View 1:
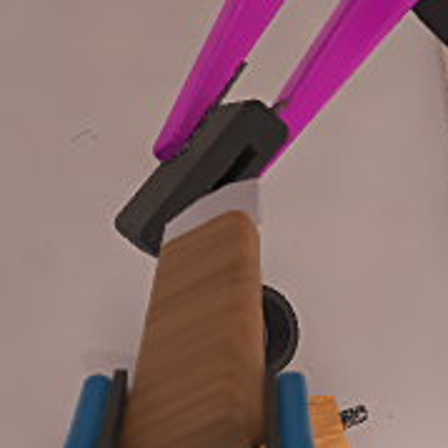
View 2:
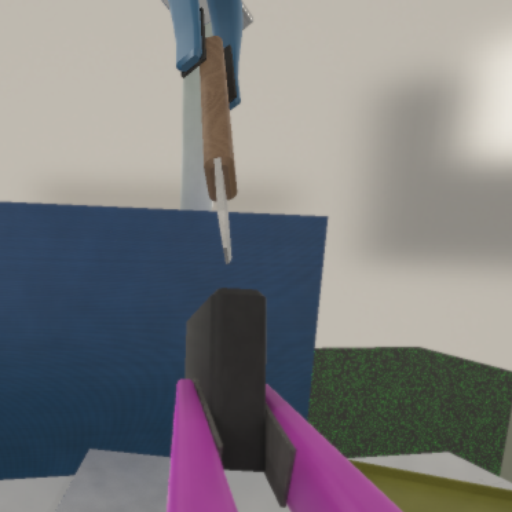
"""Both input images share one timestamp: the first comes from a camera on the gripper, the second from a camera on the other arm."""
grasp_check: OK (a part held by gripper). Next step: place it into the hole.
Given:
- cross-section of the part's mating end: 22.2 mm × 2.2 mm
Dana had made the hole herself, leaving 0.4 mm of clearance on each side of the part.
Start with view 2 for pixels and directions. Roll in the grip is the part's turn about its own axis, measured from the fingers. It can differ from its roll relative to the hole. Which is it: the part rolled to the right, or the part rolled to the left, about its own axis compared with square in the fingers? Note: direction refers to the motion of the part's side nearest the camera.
Right
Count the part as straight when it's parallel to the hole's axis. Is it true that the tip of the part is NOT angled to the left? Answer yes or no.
yes
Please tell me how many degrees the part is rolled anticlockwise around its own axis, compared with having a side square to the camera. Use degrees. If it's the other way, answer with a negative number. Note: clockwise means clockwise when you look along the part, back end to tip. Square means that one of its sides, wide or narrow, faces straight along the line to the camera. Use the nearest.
-3.2
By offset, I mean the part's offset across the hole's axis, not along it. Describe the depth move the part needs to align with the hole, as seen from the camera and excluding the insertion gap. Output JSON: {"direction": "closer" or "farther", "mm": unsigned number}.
{"direction": "closer", "mm": 6}
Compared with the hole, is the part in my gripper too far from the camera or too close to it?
It's too far from the camera.
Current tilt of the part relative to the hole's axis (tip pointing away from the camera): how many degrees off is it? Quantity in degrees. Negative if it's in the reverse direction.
-21.5
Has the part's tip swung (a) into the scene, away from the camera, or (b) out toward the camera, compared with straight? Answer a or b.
b
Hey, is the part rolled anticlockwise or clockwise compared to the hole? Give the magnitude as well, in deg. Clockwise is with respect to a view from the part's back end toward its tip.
Clockwise, 18.7°
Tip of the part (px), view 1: (214, 194)
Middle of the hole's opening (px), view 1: (222, 185)
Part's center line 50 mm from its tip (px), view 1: (206, 281)
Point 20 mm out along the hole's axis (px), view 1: (244, 188)
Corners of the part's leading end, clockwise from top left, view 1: (198, 200), (228, 184), (231, 188), (200, 204)
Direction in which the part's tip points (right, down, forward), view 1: [-0.05, -0.40, 0.92]
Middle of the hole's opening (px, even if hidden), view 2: (216, 304)
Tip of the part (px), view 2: (226, 255)
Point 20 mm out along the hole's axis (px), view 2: (217, 238)
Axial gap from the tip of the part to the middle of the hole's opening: 16 mm
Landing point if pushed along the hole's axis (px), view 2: (225, 308)
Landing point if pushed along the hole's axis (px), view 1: (197, 191)
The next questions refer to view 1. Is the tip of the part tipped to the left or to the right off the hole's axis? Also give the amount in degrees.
Right, 15.0°
